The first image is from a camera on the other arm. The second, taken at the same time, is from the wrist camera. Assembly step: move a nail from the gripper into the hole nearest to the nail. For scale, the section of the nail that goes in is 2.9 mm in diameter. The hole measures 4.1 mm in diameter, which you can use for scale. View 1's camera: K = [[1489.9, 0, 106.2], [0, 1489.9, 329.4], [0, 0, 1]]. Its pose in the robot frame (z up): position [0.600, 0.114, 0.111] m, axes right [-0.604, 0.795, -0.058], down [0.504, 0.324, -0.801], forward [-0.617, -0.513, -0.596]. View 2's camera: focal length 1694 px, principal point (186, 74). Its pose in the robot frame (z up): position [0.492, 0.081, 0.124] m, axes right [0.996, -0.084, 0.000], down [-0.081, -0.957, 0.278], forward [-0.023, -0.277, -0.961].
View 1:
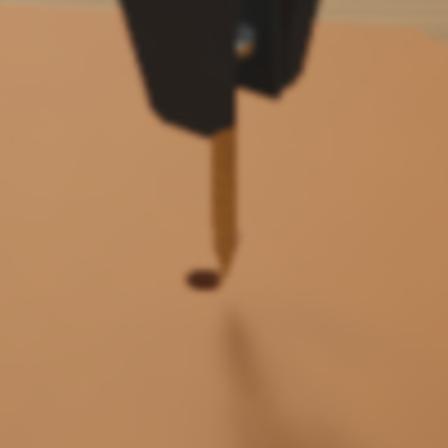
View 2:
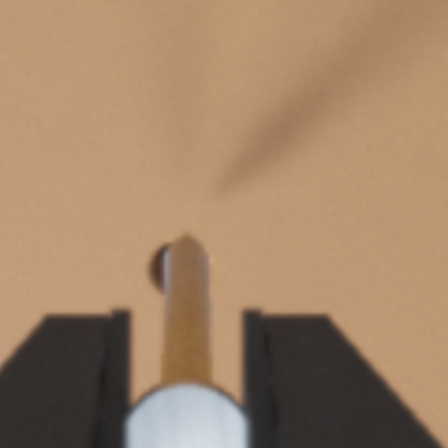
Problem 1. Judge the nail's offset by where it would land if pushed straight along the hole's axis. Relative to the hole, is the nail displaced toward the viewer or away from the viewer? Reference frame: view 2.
Toward the viewer

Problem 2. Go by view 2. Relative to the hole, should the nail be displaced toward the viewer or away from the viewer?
Away from the viewer
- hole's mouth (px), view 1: (204, 279)
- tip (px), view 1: (225, 276)
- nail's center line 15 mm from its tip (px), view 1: (224, 157)
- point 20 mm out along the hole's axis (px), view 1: (200, 121)
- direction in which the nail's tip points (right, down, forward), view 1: [0.06, 0.80, 0.60]
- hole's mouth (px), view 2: (180, 269)
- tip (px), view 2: (186, 234)
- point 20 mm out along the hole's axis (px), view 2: (179, 403)
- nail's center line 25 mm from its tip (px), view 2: (186, 407)
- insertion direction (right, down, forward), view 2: [0.00, -0.28, 0.96]
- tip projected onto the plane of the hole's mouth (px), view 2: (186, 223)
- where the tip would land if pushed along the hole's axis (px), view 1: (225, 291)
